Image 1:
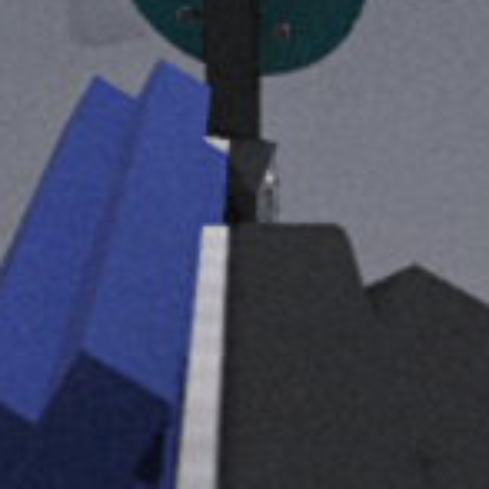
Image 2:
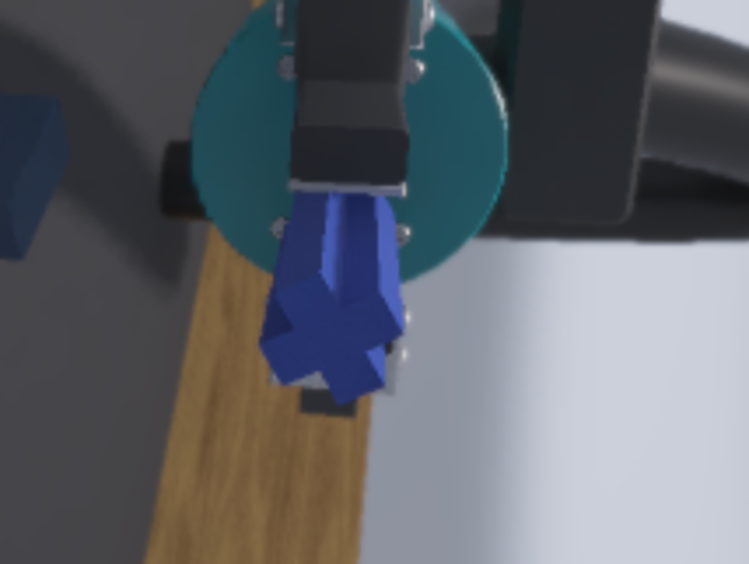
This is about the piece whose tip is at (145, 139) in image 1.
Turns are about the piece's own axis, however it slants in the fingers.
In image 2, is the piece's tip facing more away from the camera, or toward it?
toward
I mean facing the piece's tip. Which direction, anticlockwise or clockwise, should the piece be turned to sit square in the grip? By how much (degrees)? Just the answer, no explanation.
clockwise, 31°
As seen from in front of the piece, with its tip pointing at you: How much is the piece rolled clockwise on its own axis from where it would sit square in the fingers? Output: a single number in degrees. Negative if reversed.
-31
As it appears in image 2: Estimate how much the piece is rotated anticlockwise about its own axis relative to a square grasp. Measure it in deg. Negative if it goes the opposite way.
+31
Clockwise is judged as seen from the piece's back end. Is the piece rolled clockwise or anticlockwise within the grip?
clockwise
